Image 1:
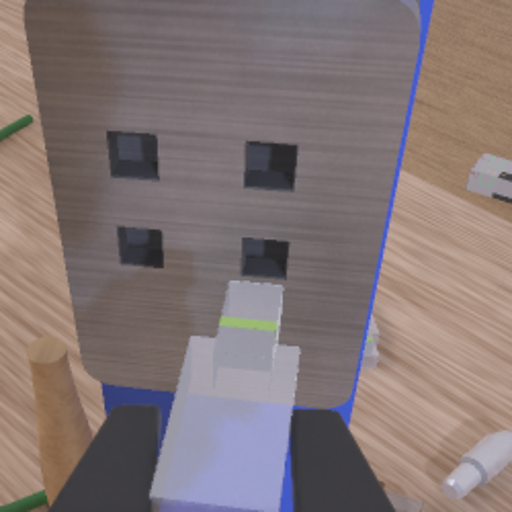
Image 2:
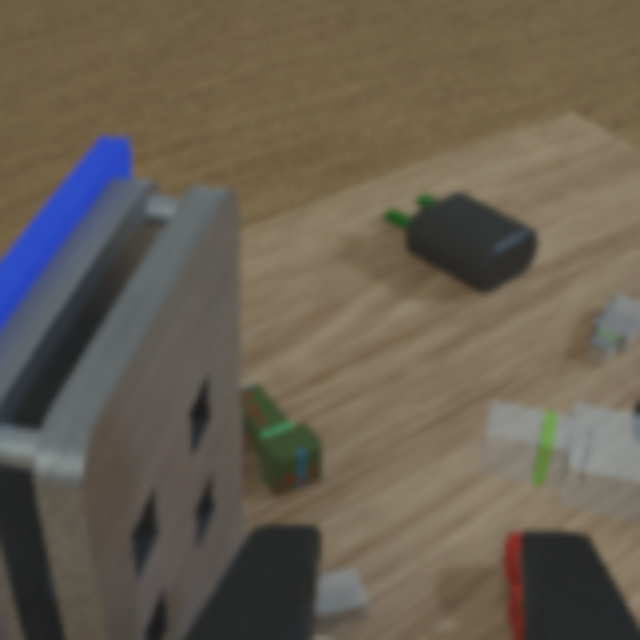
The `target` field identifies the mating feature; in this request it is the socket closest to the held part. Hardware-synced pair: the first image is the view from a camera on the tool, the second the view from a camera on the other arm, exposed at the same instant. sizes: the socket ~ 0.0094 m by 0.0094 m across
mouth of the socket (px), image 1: (270, 167)
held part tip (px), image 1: (255, 302)
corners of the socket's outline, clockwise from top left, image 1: (247, 142), (296, 146), (292, 190), (245, 186)
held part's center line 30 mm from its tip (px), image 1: (227, 448)
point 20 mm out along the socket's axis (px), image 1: (257, 227)
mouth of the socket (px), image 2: (200, 416)
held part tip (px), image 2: (484, 436)
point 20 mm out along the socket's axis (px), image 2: (320, 437)
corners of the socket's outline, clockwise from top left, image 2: (207, 375), (209, 419), (192, 457), (190, 412)
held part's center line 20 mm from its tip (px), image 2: (609, 462)
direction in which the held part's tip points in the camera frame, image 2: [-0.98, -0.20, 0.07]
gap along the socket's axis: 45.4 mm
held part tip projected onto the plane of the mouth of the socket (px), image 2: (203, 387)
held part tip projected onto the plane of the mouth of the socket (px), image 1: (284, 148)
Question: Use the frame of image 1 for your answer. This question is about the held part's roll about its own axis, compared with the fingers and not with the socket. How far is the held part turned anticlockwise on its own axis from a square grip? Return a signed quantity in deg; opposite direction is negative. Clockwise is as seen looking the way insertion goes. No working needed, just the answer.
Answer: 0.2
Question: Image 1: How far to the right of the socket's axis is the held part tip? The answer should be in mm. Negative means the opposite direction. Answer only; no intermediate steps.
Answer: 2.0
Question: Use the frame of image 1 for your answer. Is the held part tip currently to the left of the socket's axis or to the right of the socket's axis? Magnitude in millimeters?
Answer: right, 2.0 mm
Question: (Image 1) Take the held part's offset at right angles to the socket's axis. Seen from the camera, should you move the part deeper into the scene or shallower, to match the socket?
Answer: Deeper
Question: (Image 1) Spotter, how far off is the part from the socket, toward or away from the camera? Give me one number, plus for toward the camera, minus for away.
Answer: +4.3 mm
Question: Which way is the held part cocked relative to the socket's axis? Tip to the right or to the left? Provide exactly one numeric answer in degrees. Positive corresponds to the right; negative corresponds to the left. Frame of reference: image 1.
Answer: 0.2
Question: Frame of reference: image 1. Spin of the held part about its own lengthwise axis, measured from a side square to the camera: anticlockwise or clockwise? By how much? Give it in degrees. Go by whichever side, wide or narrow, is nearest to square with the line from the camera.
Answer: anticlockwise, 6.1 degrees
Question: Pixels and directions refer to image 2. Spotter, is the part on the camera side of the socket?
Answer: Yes
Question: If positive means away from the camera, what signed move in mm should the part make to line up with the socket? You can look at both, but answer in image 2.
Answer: +0.8 mm
